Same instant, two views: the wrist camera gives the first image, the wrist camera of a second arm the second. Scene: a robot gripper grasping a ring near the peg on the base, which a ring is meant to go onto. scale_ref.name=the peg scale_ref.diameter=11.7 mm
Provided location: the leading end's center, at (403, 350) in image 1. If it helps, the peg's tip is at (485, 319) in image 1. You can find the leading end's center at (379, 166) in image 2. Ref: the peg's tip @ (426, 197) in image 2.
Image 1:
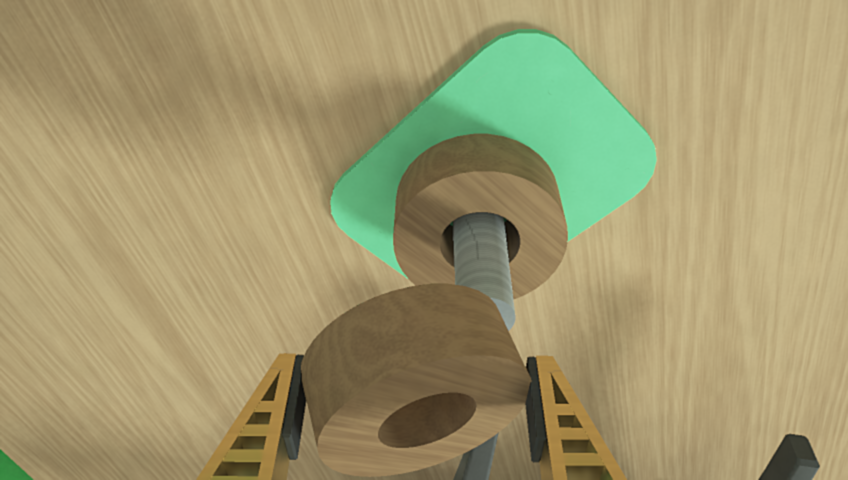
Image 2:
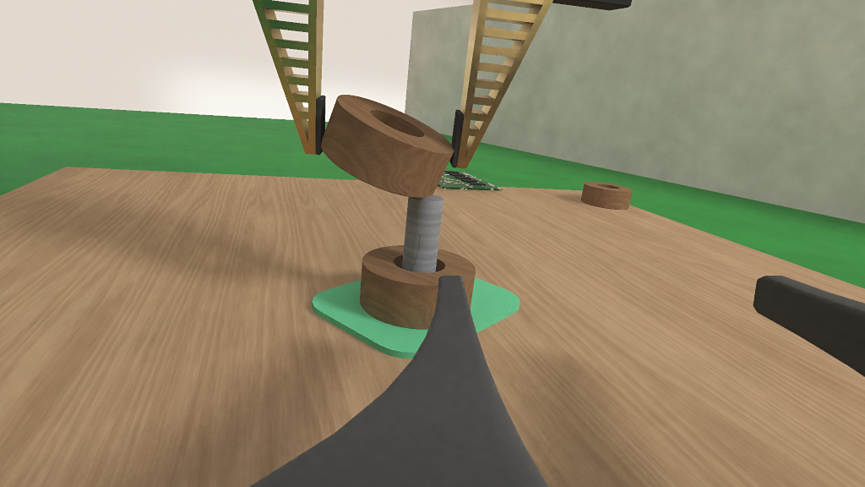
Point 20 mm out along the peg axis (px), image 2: (432, 135)
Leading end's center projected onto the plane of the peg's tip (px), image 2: (377, 192)
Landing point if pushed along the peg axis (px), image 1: (405, 317)

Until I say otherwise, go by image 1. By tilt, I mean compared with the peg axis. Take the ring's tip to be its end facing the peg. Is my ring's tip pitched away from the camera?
No.

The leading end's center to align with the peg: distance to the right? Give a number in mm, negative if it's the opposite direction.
16.0

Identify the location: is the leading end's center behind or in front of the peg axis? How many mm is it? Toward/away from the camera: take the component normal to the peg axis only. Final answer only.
In front, 0.7 mm

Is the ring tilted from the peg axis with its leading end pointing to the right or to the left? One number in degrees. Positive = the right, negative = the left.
-18

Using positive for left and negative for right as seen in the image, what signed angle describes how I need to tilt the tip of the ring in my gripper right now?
-18°

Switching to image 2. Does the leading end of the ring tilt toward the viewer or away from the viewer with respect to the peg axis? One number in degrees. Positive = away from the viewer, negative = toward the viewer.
9

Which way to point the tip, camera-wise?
Toward the camera.

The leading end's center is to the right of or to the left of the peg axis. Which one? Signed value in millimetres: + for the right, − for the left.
-16.0

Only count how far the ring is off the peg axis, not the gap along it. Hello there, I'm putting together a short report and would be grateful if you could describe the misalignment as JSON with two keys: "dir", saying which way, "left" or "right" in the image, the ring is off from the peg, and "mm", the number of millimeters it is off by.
{"dir": "left", "mm": 16.0}
